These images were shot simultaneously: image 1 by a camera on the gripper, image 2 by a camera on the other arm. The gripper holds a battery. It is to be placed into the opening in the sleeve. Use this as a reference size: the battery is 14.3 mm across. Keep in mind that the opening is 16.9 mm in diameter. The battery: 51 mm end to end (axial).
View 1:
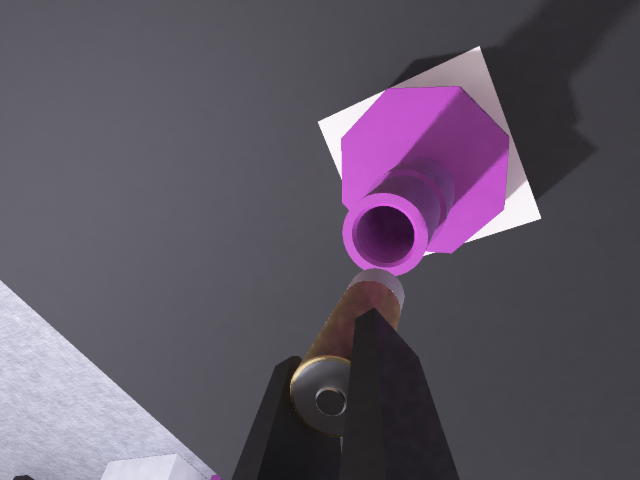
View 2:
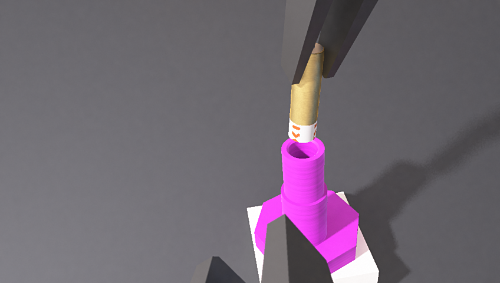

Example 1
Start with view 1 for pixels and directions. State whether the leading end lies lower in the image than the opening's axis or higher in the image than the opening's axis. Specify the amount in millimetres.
lower, 10.7 mm
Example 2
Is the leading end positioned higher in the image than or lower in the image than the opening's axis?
lower
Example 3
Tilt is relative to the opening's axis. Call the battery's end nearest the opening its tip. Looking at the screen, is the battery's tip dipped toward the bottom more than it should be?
Yes
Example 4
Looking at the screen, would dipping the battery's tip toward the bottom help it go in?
No
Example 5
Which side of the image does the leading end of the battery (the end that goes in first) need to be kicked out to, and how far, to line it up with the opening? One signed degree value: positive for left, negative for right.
-4.7°
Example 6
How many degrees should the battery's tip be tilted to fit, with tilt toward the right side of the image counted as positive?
4.7°
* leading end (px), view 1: (376, 294)
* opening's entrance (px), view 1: (384, 235)
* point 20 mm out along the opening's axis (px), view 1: (367, 257)
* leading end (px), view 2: (302, 135)
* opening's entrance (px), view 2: (302, 148)
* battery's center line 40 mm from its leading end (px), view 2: (307, 67)
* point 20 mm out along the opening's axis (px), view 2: (302, 119)
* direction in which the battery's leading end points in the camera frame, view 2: [0.00, 0.81, 0.59]
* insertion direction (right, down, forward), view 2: [0.10, 0.78, 0.61]
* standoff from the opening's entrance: 17.3 mm
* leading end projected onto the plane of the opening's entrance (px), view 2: (302, 160)
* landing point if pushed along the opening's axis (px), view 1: (389, 272)
